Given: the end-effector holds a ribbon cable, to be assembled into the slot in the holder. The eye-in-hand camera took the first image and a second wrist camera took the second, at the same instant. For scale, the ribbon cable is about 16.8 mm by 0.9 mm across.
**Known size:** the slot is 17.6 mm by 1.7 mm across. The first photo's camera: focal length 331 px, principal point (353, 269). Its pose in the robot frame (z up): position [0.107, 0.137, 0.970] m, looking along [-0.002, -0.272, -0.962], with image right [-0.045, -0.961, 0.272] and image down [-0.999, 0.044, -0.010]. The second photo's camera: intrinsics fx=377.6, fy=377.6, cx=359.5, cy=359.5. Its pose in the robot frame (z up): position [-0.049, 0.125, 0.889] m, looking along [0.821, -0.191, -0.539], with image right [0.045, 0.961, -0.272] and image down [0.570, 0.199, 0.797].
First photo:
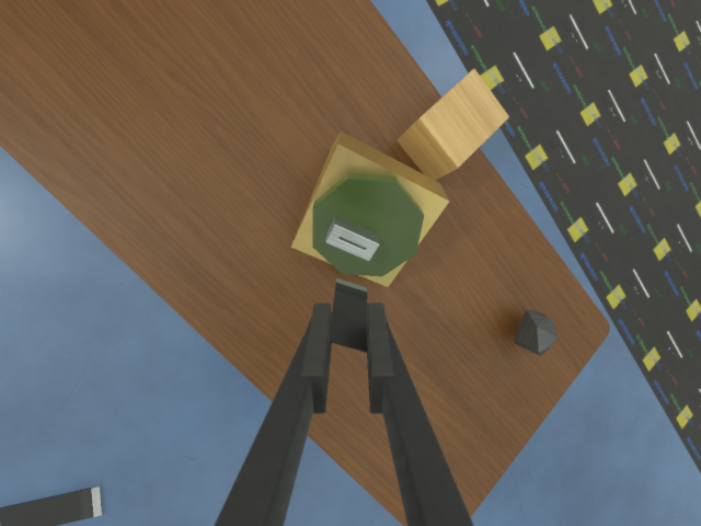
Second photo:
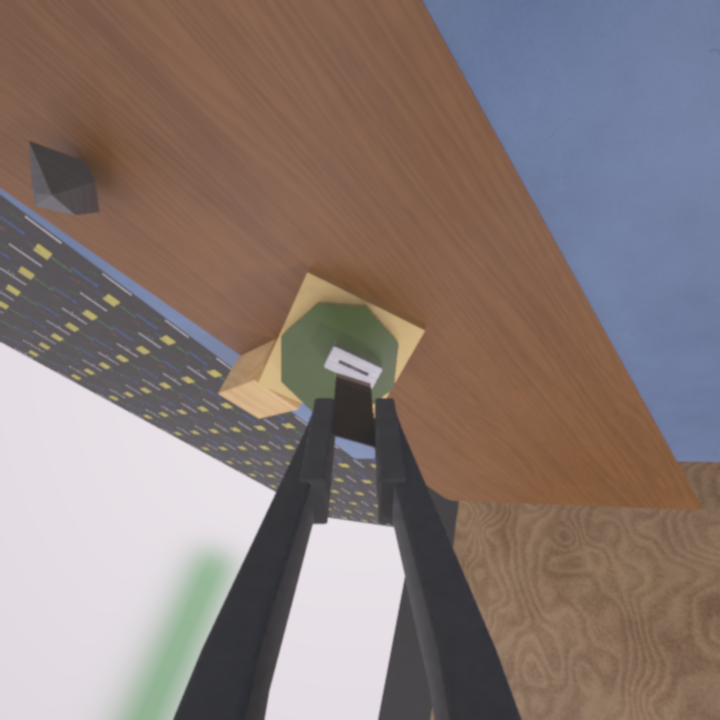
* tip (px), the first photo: (351, 283)
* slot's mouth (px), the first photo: (352, 243)
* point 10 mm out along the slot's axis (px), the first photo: (352, 252)
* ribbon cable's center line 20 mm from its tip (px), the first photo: (350, 306)
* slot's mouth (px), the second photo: (353, 368)
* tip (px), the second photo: (353, 378)
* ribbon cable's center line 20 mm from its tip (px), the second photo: (353, 401)
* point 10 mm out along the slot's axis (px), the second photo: (353, 375)
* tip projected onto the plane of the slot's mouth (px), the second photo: (353, 356)
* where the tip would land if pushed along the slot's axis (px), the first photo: (352, 253)

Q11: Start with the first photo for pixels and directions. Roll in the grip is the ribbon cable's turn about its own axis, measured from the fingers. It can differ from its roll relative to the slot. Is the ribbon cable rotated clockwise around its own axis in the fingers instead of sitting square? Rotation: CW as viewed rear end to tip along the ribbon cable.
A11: yes

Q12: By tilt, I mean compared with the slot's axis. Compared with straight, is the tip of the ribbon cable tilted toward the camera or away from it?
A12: The tip is tilted 5° away from the camera.

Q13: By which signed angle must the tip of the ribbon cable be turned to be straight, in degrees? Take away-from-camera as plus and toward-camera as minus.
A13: -5°

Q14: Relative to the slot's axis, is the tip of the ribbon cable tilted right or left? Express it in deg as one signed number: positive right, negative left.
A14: 1

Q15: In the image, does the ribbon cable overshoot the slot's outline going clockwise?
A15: No.

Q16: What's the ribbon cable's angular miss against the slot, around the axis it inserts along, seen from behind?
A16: 6 degrees counterclockwise

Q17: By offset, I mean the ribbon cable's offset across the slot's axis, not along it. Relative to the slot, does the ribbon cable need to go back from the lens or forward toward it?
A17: Forward toward the lens, 6.4 mm.

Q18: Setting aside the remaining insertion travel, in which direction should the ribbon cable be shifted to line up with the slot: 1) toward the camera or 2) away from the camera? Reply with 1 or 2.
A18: 1

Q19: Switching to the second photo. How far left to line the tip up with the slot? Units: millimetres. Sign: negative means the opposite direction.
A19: -0.1
